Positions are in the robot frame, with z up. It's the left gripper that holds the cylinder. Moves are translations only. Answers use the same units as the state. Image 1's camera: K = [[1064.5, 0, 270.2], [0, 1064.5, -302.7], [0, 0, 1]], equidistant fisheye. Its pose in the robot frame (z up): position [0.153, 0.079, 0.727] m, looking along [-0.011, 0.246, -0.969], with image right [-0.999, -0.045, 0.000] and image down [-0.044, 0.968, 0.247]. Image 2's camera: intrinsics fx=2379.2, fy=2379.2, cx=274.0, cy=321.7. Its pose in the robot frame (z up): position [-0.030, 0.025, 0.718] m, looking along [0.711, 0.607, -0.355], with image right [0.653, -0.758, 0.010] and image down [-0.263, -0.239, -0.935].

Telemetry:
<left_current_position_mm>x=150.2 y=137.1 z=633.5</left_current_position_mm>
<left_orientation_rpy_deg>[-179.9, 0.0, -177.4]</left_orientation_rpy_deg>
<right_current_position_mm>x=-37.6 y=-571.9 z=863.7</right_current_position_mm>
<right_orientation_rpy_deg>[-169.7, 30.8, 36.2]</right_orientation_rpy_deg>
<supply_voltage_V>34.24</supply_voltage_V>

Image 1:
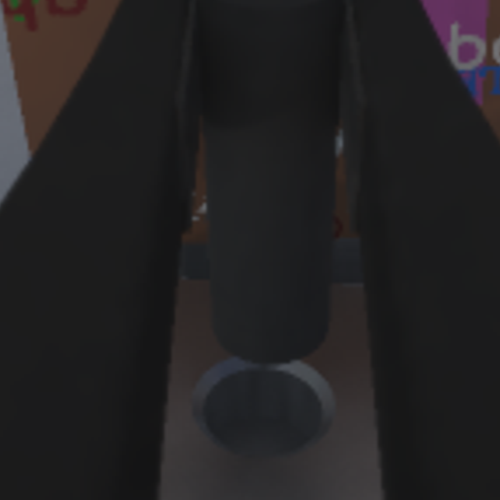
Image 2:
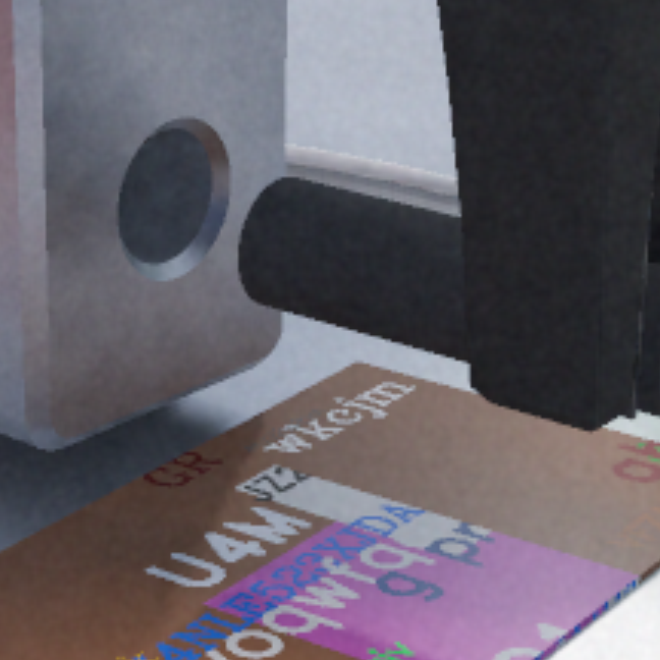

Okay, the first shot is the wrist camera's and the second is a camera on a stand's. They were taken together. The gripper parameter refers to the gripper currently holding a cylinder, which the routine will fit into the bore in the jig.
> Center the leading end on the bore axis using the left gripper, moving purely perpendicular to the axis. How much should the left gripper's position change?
x=0.2 y=0.0 z=1.3
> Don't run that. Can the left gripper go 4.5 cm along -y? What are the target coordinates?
x=150.2 y=92.1 z=633.5
